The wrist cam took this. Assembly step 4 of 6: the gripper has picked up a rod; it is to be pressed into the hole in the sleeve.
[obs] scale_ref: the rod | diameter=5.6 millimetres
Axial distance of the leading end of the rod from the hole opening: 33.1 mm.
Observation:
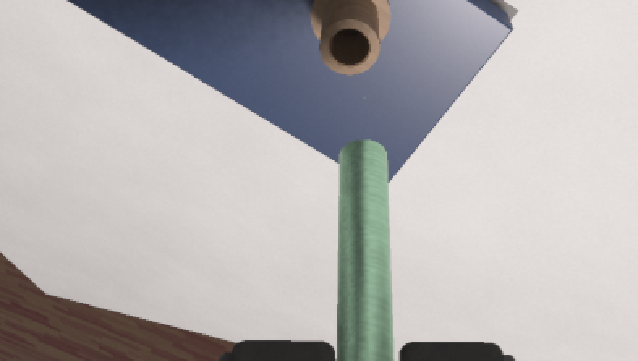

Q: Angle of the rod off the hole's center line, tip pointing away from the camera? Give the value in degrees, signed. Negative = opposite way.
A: -18.7

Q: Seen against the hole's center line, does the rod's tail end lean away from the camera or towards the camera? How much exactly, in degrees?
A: 18.7° away

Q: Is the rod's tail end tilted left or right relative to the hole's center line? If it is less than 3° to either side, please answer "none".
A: none

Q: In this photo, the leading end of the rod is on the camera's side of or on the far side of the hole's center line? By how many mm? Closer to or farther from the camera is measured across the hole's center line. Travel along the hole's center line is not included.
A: 0.4 mm to the camera's side

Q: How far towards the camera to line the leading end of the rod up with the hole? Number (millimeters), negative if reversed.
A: -0.4

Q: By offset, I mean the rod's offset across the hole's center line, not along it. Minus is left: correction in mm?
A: -2.1 mm

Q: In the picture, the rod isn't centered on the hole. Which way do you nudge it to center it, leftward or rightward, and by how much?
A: Leftward, 2.1 mm

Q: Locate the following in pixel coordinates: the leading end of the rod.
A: (363, 155)

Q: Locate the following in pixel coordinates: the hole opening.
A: (349, 47)

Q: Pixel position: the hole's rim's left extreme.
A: (329, 47)

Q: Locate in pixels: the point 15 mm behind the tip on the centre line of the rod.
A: (364, 263)

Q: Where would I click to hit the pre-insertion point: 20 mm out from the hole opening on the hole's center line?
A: (347, 107)

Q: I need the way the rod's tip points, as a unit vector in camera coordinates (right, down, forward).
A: [0.01, -0.65, 0.76]

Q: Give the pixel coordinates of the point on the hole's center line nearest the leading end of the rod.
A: (345, 158)

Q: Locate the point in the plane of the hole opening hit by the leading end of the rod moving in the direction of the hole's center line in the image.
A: (363, 45)
